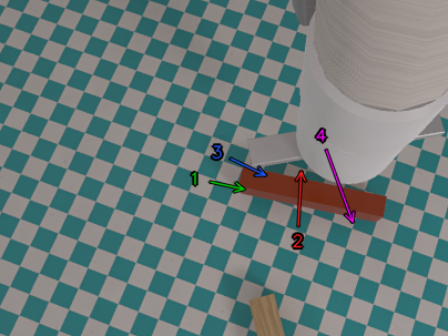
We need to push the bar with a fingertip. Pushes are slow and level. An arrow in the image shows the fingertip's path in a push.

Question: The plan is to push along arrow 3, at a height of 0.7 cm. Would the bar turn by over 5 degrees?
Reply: No
